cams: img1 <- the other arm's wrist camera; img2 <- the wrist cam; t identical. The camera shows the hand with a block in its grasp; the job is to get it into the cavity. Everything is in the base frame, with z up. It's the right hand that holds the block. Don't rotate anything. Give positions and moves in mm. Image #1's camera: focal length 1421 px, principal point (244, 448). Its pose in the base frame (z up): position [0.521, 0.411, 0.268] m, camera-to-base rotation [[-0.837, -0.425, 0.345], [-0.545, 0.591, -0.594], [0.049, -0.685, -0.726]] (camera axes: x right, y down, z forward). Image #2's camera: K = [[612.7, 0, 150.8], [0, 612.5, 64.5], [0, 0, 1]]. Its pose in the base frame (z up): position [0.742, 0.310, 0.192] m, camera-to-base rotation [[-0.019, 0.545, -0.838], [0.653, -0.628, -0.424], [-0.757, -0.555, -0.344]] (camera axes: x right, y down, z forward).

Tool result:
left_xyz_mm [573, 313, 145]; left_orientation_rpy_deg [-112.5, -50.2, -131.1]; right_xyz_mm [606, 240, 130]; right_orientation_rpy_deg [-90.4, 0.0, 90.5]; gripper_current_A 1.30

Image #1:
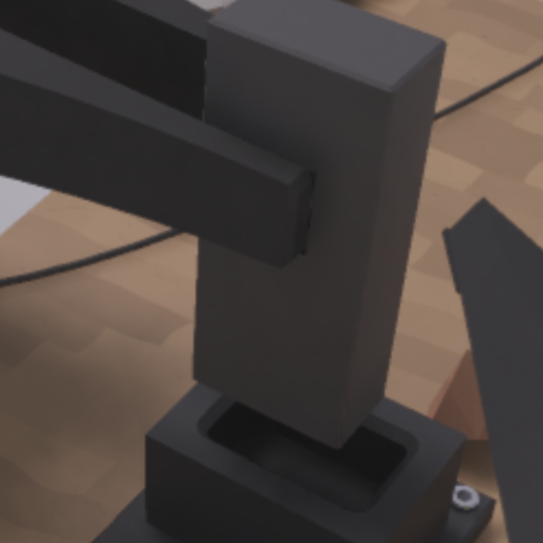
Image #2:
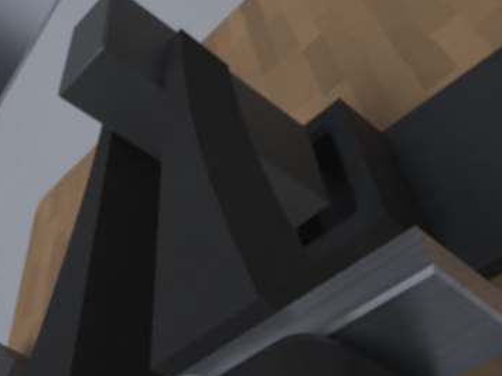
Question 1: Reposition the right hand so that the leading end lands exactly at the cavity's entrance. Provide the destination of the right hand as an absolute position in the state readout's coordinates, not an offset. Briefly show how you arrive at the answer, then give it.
Now at [606, 240, 130]
Move by [-5, 0, -9]
x: 606 - 5 = 601
y: 240 + 0 = 240
z: 130 - 9 = 121
So: [601, 240, 121]
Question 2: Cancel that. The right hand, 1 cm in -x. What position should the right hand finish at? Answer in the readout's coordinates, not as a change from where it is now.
[596, 240, 130]
